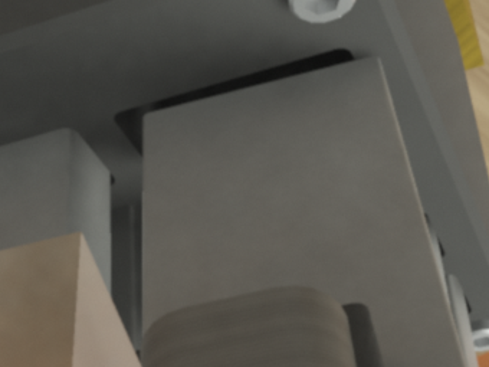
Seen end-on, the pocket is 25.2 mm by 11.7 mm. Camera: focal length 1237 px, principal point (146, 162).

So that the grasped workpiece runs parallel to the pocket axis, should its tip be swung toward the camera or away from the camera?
Toward

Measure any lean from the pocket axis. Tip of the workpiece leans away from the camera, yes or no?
Yes

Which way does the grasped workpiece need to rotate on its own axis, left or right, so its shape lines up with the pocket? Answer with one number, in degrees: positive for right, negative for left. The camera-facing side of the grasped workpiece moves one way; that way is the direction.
-7

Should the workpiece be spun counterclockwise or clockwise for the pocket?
Counterclockwise

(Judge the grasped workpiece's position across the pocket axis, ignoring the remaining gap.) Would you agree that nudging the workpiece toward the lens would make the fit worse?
Yes

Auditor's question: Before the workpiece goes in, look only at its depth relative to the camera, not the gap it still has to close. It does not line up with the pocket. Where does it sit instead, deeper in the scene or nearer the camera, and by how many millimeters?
Nearer the camera, 0.7 mm

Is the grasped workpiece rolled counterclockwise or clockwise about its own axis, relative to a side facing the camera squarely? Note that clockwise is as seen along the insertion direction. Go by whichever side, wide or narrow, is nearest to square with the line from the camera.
Counterclockwise
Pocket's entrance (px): (245, 113)
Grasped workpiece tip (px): (270, 125)
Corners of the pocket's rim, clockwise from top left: (109, 114), (348, 45), (379, 112), (154, 173)
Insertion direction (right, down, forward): [-0.03, -0.82, 0.58]
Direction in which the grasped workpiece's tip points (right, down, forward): [0.00, -0.60, 0.80]
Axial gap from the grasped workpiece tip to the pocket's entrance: 2.4 mm
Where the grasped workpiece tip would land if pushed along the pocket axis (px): (268, 107)
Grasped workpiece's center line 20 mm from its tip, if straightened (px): (289, 300)
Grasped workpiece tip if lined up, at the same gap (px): (246, 132)
